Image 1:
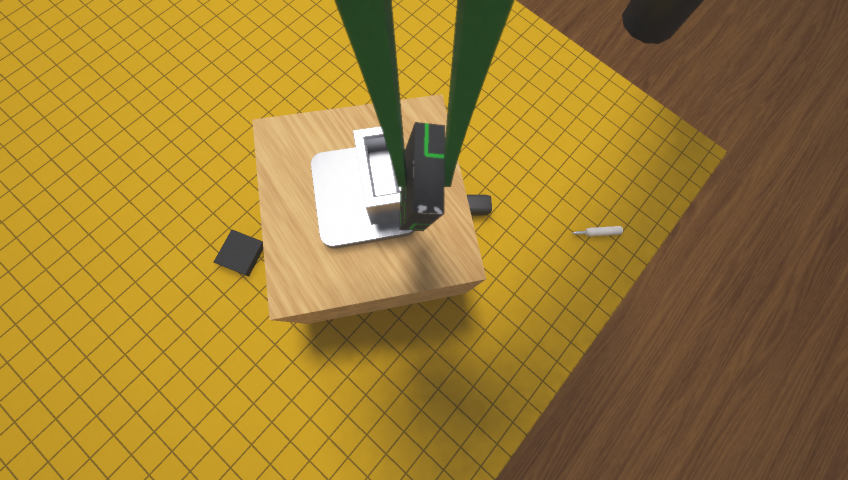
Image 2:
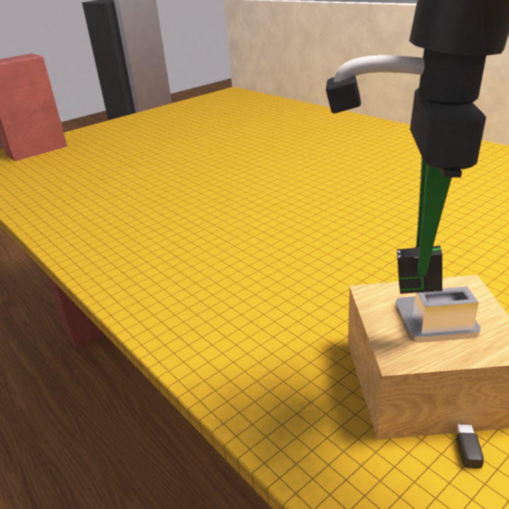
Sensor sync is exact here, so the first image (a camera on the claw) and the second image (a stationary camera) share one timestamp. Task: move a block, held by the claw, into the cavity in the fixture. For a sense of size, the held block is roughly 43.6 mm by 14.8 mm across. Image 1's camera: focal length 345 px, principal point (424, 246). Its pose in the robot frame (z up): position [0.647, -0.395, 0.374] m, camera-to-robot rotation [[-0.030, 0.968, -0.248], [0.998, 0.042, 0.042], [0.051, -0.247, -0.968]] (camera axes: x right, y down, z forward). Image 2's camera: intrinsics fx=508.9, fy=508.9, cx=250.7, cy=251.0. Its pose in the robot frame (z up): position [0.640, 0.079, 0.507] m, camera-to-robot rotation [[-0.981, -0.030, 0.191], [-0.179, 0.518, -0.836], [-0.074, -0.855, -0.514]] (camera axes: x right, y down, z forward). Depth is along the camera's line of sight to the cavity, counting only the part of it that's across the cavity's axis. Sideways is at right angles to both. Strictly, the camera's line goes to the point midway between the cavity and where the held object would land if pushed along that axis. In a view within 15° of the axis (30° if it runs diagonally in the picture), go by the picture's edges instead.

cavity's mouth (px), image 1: (381, 164)
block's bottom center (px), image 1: (412, 195)
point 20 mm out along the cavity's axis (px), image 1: (379, 149)
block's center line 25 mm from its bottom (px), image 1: (419, 183)
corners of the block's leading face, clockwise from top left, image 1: (401, 160), (424, 162), (423, 231), (399, 230)
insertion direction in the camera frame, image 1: [-0.05, 0.25, 0.97]
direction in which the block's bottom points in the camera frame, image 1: [-0.19, 0.11, 0.97]
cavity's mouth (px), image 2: (446, 296)
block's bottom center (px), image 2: (420, 287)
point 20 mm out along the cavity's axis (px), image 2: (448, 281)
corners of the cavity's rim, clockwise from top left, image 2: (424, 293), (463, 290), (468, 298), (429, 301)
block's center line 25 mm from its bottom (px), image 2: (419, 270)
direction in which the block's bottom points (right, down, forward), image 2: [0.22, 0.77, 0.60]
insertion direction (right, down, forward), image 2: [0.07, 0.85, 0.51]
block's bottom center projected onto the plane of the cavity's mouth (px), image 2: (417, 306)
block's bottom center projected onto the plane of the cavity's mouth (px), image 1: (411, 210)
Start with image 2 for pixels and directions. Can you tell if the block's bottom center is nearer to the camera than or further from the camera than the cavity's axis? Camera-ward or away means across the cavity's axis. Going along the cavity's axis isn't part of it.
nearer
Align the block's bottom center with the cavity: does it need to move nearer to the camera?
no
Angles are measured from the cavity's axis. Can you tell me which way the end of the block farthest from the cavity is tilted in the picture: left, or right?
Left
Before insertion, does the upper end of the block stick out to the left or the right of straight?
left
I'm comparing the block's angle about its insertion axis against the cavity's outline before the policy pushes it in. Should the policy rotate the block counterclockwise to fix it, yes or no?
Yes.
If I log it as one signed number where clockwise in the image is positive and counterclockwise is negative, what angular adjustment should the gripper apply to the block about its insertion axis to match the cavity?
-11.1°
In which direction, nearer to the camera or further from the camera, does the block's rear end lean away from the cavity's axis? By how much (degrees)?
9.8° nearer
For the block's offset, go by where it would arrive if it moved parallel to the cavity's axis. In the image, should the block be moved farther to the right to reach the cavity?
Yes
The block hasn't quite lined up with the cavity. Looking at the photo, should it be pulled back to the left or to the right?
It should be pulled back to the right.
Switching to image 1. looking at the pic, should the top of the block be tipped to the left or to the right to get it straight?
left
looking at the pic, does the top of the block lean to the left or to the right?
right
